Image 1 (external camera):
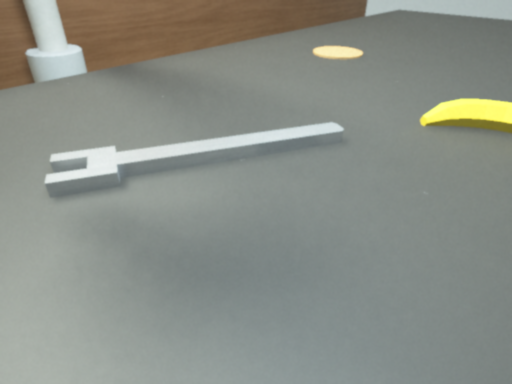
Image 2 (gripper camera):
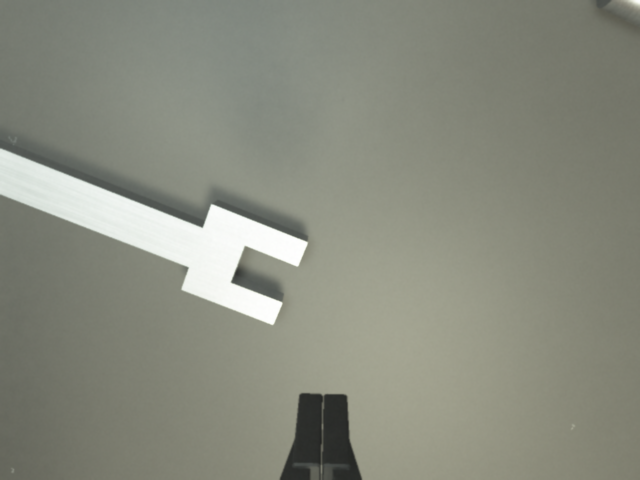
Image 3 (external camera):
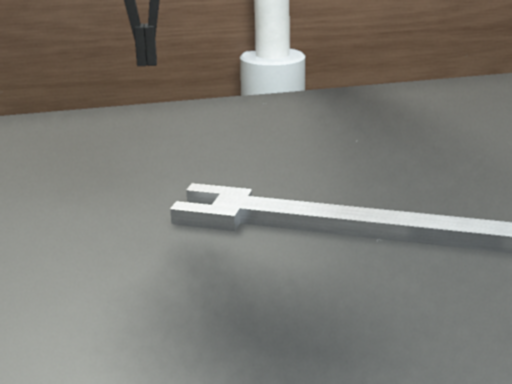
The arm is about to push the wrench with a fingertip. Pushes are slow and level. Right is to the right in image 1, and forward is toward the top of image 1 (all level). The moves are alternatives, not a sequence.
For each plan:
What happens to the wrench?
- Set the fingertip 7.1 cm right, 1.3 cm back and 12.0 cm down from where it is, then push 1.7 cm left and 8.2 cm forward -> It slides, and turns clockwise by about 25° (seen from above).
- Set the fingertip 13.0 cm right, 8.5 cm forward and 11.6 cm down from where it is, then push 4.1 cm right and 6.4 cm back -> It slides, and turns clockwise by about 25° (seen from above).
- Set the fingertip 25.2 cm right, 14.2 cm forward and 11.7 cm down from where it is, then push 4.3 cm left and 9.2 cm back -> It slides, and turns clockwise by about 20° (seen from above).
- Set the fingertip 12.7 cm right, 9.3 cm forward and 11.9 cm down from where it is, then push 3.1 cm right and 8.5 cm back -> It slides, and turns clockwise by about 25° (seen from above).
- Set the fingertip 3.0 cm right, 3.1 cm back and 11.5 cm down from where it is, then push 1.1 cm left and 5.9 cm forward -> It slides, and turns clockwise by about 15° (seen from above).
